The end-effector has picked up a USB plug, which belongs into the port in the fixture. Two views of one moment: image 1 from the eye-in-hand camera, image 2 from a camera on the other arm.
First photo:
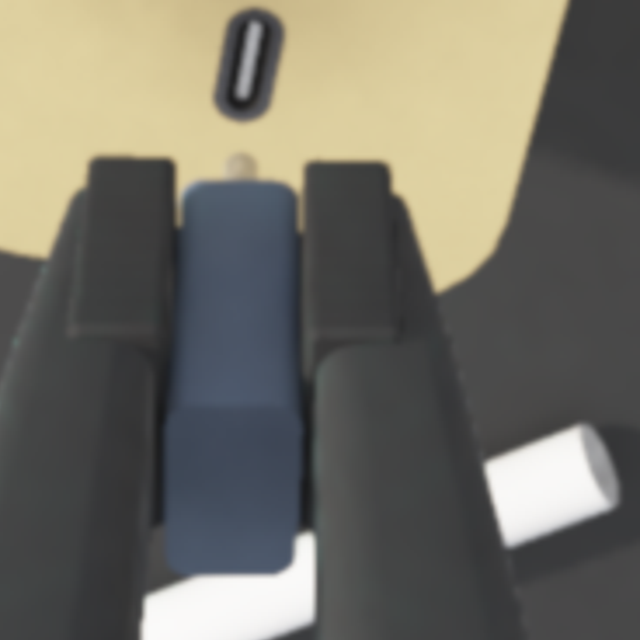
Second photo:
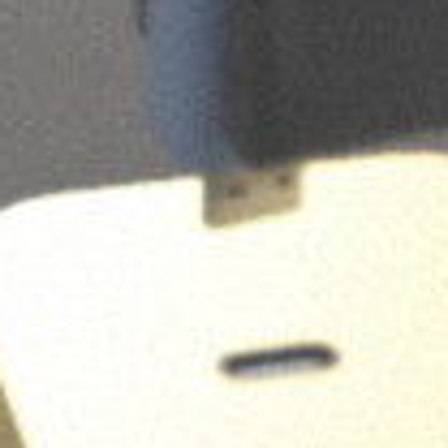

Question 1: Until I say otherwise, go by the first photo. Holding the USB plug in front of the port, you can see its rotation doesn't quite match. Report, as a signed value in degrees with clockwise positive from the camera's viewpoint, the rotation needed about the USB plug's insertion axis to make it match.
+8 degrees
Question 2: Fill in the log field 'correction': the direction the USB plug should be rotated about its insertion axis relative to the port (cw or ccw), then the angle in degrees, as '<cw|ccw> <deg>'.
cw 8
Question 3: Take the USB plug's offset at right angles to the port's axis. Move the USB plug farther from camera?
No
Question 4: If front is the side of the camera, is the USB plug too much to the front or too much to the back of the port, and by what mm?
Too much to the back, 2.9 mm.
